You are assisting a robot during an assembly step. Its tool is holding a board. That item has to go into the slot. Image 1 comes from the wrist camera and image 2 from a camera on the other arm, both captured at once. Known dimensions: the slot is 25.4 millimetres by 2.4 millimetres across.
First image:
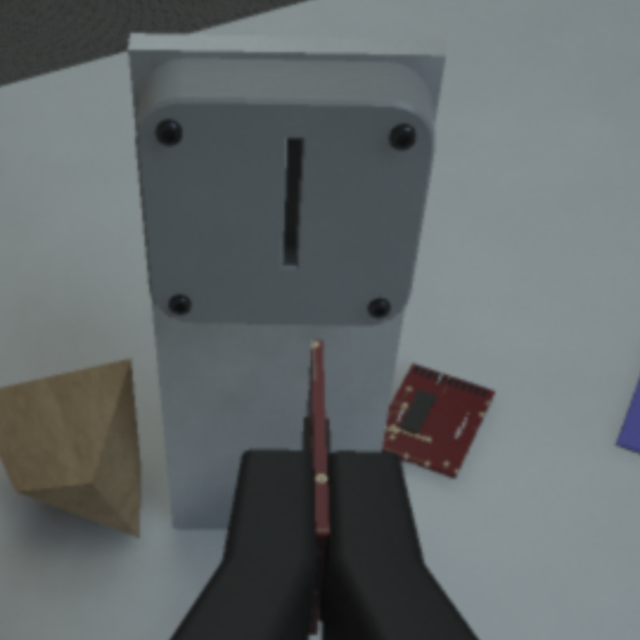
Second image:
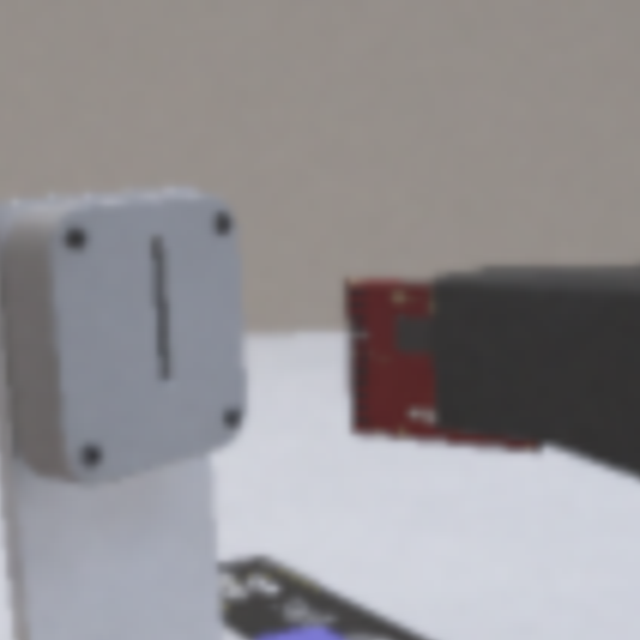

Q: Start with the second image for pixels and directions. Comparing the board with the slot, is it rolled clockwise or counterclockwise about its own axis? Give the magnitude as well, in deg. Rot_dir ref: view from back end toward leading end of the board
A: 0 degrees

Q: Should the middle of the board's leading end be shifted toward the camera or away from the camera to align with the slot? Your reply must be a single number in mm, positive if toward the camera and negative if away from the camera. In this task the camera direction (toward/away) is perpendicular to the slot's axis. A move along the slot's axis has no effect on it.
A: 4

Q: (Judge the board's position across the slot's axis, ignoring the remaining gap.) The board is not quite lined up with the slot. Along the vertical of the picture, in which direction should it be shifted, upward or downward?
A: Upward
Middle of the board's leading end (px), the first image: (312, 398)
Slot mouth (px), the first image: (291, 207)
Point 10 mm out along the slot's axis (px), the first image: (292, 247)
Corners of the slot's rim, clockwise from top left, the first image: (287, 139), (302, 139), (296, 267), (282, 267)
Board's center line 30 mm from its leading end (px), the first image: (316, 565)
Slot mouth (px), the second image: (162, 310)
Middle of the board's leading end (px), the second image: (349, 357)
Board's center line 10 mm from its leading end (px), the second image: (403, 360)
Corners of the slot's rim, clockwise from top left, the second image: (152, 237), (162, 236), (171, 383), (161, 385)
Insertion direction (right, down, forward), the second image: [-0.76, -0.10, 0.65]
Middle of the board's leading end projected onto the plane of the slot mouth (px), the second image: (177, 347)
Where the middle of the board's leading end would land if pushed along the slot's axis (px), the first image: (309, 240)

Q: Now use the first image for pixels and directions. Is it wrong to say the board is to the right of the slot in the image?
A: No

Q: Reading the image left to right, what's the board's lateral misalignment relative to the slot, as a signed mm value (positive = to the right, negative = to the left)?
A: +3 mm

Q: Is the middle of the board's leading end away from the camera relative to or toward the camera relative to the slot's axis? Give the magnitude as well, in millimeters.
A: Away, 7 mm
